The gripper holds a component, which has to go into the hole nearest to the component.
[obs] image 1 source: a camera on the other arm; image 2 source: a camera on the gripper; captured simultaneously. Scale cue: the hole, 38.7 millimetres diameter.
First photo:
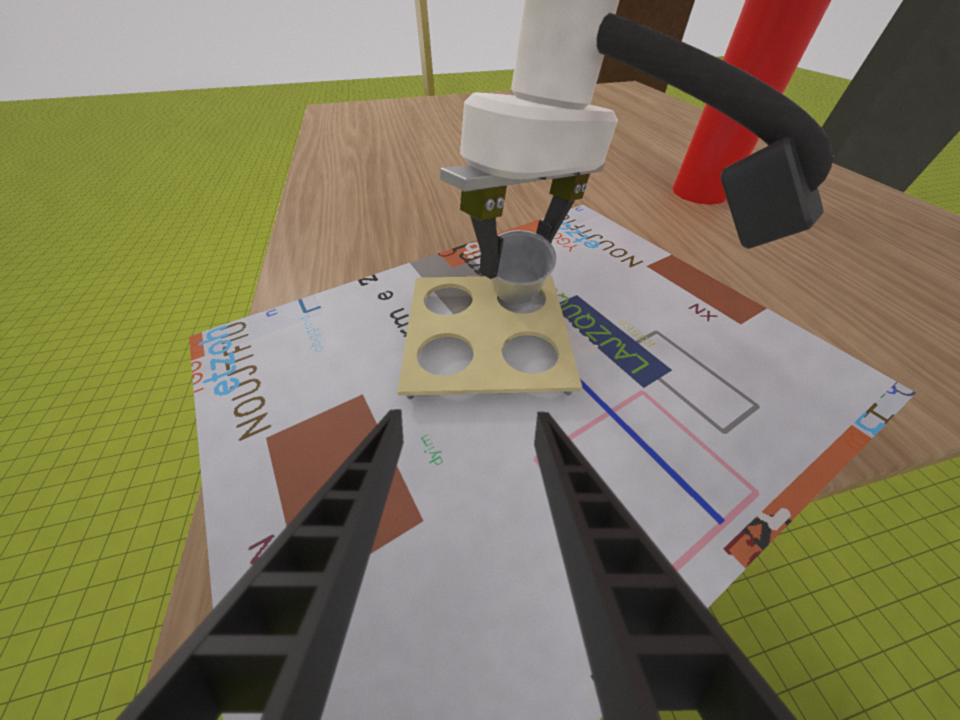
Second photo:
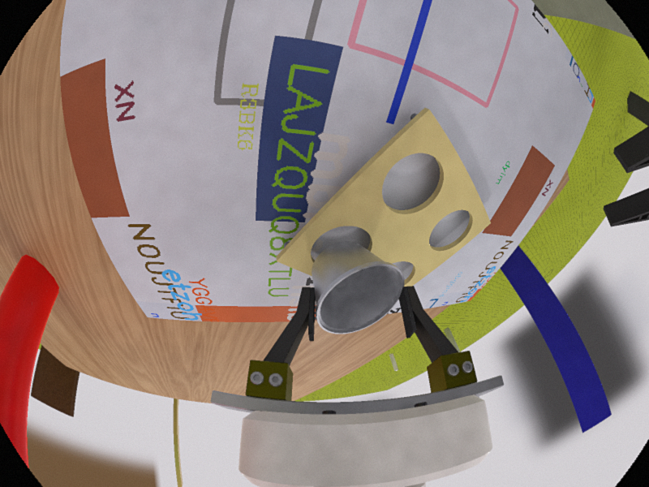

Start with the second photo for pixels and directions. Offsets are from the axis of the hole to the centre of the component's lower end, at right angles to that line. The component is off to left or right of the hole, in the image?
Left
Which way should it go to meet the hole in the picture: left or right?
Right
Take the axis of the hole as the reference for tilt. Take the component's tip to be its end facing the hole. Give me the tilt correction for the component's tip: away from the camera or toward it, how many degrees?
Toward the camera, 6°
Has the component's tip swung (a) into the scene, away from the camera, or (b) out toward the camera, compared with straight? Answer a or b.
a
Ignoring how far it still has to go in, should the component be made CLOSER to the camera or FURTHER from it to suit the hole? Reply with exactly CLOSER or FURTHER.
CLOSER
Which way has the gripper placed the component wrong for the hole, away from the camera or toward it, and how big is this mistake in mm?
Away from the camera, 6.9 mm.
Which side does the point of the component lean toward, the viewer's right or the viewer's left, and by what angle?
The viewer's left, 11°
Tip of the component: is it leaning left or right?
Left.
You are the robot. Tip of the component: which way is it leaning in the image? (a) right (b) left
b
